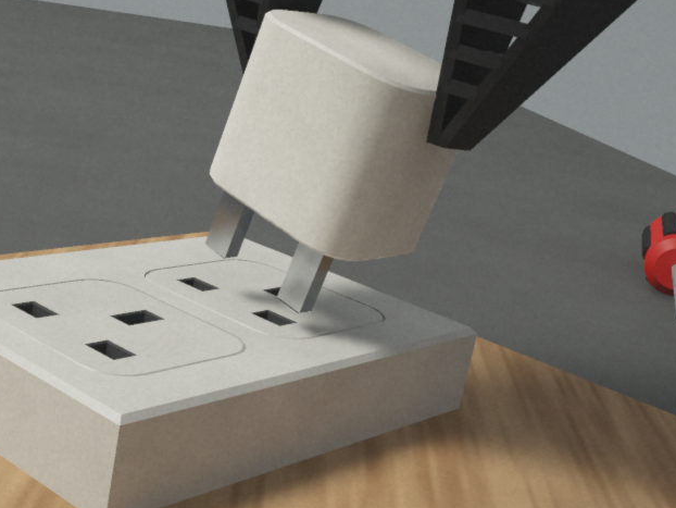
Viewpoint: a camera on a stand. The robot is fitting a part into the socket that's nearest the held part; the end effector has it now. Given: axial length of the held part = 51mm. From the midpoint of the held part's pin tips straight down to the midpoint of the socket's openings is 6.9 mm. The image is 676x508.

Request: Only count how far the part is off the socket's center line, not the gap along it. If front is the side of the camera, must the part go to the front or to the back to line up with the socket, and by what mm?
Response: To the back, 4.4 mm.

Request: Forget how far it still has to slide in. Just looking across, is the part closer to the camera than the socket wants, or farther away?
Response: closer

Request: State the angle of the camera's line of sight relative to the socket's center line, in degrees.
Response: 73.1

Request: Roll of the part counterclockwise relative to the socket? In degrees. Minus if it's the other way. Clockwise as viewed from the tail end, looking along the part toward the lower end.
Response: 0.0

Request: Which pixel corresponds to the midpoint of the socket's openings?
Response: (263, 295)

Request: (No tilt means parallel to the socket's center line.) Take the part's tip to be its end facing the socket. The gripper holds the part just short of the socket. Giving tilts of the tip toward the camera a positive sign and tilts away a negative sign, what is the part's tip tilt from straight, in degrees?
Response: -7.0°

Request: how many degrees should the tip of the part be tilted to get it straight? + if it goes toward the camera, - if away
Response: +7.0°

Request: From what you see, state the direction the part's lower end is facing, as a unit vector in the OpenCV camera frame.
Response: [-0.30, 0.86, 0.43]

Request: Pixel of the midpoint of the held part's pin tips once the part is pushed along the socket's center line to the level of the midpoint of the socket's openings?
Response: (279, 304)

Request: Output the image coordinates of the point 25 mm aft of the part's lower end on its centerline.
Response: (327, 168)

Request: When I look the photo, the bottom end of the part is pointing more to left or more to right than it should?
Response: left

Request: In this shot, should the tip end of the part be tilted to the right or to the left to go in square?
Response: It should be tilted to the right.

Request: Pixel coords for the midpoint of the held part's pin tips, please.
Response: (285, 274)
